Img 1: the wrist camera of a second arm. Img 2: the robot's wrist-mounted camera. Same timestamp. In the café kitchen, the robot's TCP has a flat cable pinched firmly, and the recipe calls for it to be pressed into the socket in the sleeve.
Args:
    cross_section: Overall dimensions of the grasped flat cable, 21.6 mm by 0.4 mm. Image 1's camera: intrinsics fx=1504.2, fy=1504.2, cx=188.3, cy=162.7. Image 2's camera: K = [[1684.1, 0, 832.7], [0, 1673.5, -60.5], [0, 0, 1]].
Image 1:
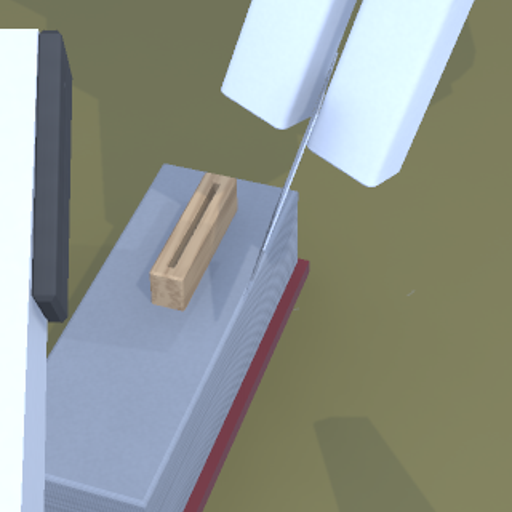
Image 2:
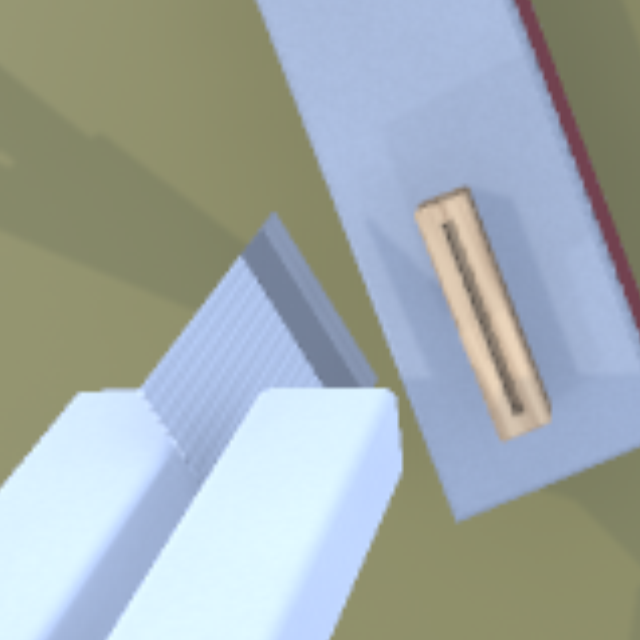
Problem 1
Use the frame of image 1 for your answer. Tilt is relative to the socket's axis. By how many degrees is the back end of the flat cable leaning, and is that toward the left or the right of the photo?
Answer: 18°, toward the right.
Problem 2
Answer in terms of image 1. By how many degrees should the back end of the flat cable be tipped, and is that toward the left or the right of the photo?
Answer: 18°, toward the left.
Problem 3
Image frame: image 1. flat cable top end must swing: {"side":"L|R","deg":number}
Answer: {"side":"L","deg":18}
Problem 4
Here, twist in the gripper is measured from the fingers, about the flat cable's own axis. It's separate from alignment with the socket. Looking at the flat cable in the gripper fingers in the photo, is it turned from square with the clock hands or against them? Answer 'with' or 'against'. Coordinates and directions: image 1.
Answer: against
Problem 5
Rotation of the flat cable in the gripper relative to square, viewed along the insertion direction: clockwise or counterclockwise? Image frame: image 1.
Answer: Counterclockwise
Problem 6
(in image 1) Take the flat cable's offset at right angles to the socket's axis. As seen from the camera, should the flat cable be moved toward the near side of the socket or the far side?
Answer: far
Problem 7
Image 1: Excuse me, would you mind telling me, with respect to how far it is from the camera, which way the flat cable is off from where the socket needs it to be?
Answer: Too near the camera
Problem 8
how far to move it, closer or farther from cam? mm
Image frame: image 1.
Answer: farther, 13.1 mm
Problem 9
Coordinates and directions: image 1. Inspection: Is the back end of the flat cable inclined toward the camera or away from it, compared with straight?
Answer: The back end is inclined 6° away from the camera.
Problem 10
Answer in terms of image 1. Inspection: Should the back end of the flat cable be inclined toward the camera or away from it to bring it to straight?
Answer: The back end should be inclined 6° toward the camera.
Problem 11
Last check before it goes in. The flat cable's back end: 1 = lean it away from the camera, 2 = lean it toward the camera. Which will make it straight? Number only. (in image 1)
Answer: 2
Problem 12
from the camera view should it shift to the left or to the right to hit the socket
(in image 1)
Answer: to the left
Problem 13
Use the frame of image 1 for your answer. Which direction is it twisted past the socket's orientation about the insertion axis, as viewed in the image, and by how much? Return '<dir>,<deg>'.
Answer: counterclockwise,6
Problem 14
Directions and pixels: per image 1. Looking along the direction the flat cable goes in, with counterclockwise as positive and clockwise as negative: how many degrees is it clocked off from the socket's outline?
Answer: 6°
